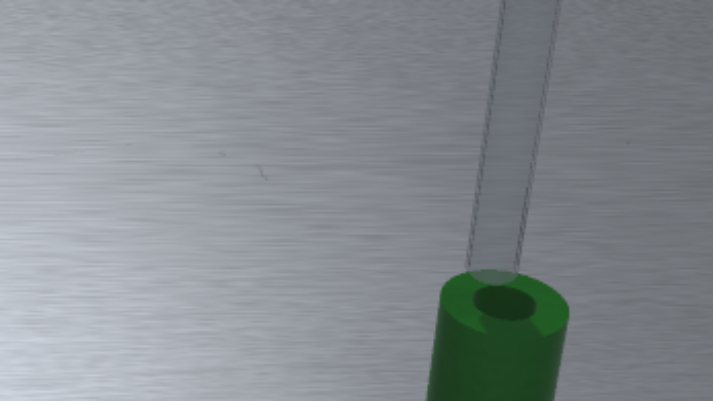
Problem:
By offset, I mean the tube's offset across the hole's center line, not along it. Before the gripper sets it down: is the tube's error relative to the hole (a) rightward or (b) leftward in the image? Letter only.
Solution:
b
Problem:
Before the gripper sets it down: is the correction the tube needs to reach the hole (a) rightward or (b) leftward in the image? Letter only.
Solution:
a
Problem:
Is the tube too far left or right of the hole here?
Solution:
left
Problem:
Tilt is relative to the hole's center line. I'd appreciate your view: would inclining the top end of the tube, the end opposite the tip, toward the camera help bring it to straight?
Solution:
No
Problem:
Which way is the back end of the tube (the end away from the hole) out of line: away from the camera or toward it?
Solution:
Toward it
